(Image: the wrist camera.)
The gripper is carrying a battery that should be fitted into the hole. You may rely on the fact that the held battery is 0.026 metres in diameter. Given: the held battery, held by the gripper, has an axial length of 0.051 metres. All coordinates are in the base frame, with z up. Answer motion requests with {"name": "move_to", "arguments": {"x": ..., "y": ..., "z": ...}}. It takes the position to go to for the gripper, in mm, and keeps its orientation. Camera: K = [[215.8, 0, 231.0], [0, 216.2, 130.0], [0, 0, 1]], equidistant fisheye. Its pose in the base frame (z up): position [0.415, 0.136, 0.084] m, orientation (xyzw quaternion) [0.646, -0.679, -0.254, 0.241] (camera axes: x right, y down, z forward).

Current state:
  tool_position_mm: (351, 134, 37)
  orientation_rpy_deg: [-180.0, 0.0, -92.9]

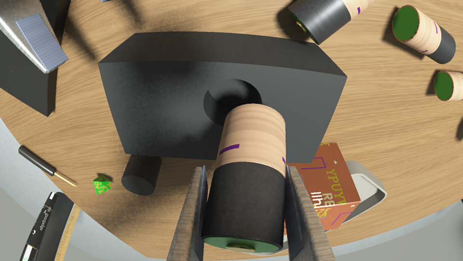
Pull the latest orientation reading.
[-180.0, 0.0, -92.9]

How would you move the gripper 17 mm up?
{"name": "move_to", "arguments": {"x": 351, "y": 134, "z": 54}}
